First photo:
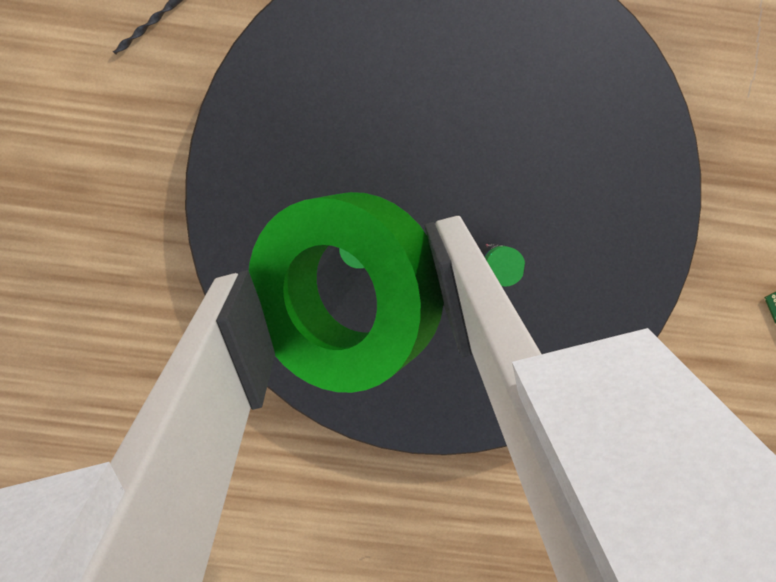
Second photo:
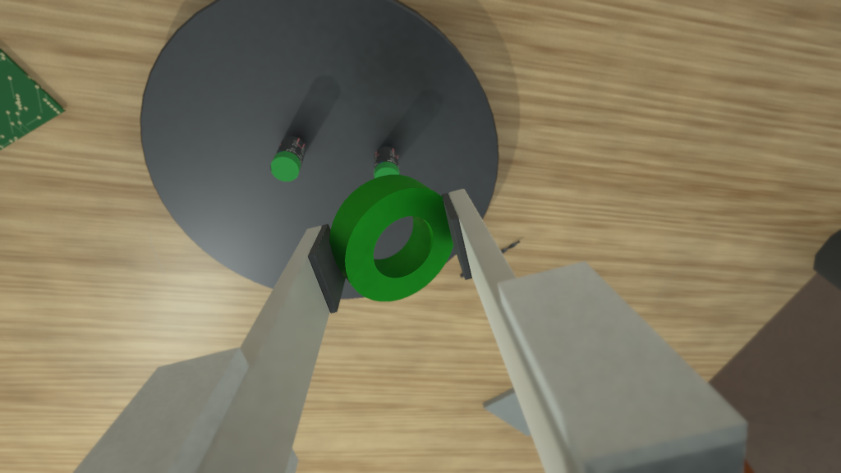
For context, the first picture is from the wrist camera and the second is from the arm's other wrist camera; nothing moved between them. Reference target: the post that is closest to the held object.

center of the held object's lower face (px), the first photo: x=359, y=284
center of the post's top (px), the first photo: x=359, y=248
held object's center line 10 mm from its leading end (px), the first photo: x=338, y=293
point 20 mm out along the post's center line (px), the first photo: x=357, y=252
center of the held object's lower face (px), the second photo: x=385, y=230
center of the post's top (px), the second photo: x=386, y=179
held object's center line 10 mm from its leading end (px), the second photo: x=398, y=242
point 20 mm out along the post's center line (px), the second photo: x=387, y=200
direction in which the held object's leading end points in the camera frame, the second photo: [-0.53, -0.43, 0.73]
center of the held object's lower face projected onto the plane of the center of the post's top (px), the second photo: x=384, y=168
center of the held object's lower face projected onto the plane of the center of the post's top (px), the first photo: x=363, y=266

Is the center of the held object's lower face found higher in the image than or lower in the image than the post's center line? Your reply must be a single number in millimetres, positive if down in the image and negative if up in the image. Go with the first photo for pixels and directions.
5.9

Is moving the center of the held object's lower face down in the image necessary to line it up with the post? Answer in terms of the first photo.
no

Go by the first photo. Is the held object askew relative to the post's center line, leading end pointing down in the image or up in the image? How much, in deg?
up, 7°

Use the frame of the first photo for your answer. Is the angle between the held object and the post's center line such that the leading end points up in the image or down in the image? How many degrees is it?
up, 7°

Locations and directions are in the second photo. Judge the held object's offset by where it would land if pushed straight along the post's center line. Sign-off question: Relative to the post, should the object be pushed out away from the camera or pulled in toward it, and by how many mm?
Out away from the camera, 5.9 mm

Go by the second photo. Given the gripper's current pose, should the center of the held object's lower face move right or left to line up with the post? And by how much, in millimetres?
right, 1.2 mm

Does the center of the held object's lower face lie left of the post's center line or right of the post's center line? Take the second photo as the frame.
left
